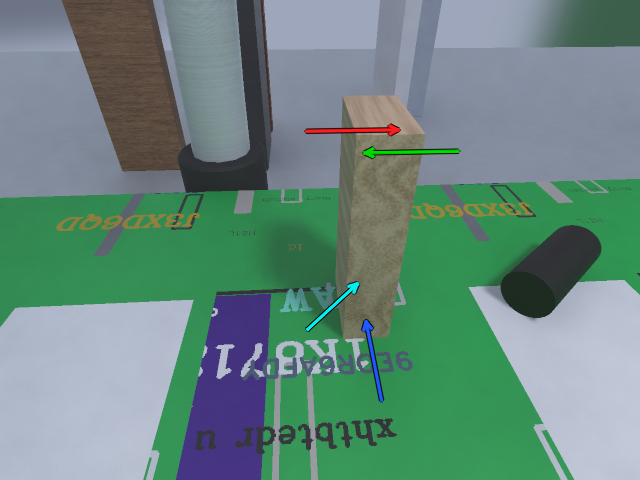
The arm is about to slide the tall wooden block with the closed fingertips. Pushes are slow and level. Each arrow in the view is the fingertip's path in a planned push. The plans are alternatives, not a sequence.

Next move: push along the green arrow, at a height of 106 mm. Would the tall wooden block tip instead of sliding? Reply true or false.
true

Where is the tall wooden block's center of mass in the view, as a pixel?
(367, 227)

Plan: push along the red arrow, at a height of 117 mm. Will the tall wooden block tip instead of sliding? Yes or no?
Yes
